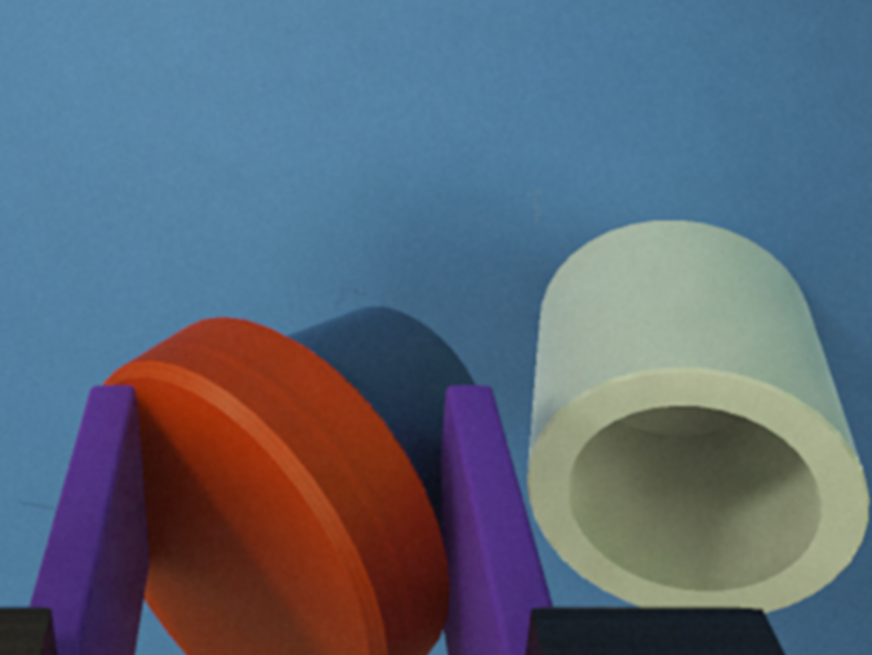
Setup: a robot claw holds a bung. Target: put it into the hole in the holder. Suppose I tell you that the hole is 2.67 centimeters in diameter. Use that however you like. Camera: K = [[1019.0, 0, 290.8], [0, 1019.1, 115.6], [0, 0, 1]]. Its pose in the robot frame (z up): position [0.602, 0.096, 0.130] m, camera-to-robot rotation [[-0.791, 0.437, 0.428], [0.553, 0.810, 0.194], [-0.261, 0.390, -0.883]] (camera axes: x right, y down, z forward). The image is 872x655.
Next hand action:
Tilt the bung's back end 26.4 degrees to the right, pivoting on its leading end. Move the bung 30.9 mm to the right and 17.1 mm away from the viewer. Then push it straight in.

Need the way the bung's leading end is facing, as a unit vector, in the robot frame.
[-0.37, 0.25, -0.90]

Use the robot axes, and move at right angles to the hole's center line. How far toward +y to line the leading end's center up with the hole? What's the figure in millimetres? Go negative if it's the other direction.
30.8

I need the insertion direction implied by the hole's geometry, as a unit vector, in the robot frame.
[0.00, 0.00, -1.00]

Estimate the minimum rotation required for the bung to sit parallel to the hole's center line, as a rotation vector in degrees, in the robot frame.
[-15, -22, 0]

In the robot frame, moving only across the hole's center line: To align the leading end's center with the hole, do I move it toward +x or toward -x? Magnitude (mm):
17.4 mm -x
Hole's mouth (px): (690, 501)
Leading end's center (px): (403, 395)
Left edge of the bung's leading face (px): (329, 359)
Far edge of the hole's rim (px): (679, 589)
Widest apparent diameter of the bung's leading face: 202 px
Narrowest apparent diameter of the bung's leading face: 125 px
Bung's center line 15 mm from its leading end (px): (312, 472)
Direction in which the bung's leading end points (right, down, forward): [0.66, -0.31, 0.68]
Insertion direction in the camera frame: [0.26, -0.39, 0.88]
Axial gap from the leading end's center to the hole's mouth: 9.0 mm
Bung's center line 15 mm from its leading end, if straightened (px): (377, 496)
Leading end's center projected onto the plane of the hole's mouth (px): (416, 345)
